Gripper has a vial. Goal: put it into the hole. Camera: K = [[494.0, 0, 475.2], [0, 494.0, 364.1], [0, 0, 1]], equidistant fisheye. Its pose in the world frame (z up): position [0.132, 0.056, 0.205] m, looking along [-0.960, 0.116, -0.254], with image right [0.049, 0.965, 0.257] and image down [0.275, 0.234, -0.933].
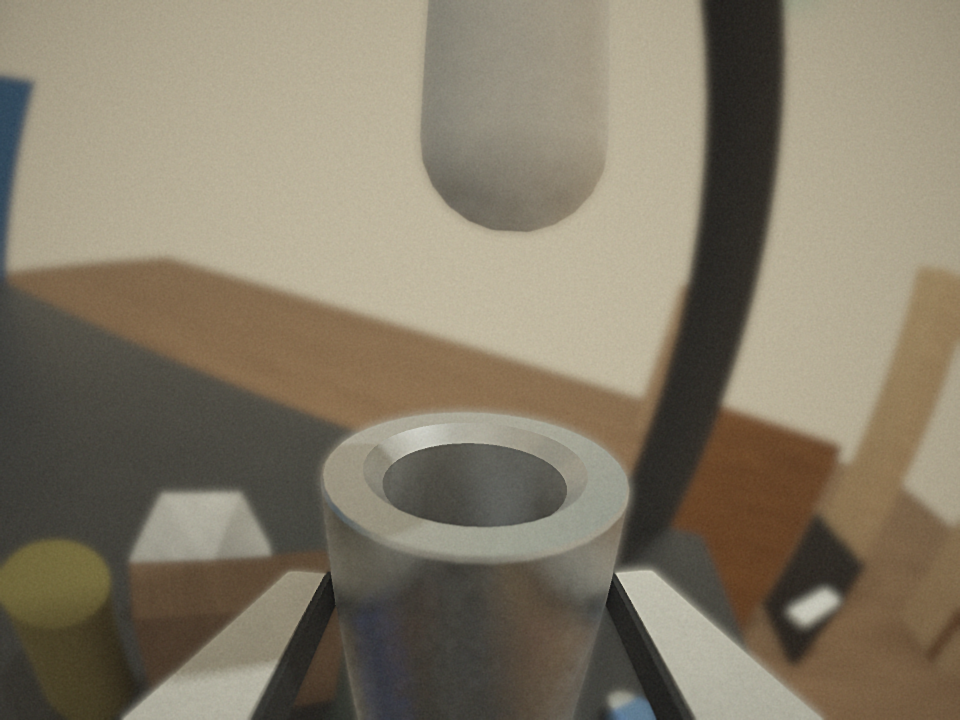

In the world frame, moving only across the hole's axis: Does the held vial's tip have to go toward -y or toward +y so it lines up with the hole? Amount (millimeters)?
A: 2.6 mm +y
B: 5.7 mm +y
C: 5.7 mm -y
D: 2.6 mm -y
D

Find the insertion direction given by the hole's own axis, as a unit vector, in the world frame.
[0.01, 0.22, -0.98]

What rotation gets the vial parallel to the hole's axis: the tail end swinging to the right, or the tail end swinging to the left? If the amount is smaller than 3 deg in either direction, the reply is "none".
none

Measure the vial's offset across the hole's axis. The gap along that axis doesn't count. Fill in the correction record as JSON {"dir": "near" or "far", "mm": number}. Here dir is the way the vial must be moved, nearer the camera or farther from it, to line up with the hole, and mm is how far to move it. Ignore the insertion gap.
{"dir": "near", "mm": 2.9}

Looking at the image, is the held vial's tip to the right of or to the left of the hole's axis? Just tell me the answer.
right

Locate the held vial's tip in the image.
(510, 231)

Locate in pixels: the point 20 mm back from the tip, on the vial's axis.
(517, 47)

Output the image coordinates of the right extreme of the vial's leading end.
(528, 233)

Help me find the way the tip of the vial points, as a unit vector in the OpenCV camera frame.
[-0.04, 0.96, 0.26]

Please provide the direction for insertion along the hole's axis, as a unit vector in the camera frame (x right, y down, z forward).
[-0.04, 0.96, 0.26]

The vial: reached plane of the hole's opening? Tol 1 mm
no

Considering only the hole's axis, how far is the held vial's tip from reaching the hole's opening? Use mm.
24.5 mm

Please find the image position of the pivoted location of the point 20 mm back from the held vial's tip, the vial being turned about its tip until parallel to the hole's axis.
(517, 47)

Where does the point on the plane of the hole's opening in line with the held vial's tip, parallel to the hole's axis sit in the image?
(497, 454)
